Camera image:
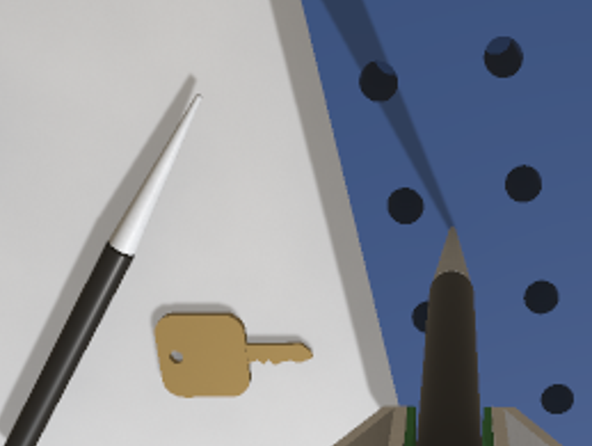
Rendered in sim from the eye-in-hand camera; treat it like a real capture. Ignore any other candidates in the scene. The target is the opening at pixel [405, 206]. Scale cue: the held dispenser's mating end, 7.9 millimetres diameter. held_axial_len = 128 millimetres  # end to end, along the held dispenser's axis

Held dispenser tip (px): [452, 230]
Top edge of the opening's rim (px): [404, 187]
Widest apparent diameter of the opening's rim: 37 px
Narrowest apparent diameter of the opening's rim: 36 px

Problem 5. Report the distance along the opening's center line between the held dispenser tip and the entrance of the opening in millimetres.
Unclear from nearly end-on: about 0 to 6 mm. A side view would settle it.
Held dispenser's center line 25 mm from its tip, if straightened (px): [452, 262]
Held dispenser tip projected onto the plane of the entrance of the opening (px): [452, 229]

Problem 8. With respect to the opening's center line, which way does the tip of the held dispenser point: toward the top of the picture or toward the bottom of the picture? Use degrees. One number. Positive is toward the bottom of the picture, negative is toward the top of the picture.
2

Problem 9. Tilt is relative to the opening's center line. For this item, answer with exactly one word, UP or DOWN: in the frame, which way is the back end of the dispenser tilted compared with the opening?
UP

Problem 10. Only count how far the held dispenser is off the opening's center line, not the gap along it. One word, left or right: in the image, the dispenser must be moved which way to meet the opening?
left

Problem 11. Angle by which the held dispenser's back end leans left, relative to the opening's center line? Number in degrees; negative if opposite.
0

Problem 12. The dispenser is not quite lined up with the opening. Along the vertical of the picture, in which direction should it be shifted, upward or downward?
Upward

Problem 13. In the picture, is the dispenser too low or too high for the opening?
It's too low in the picture.
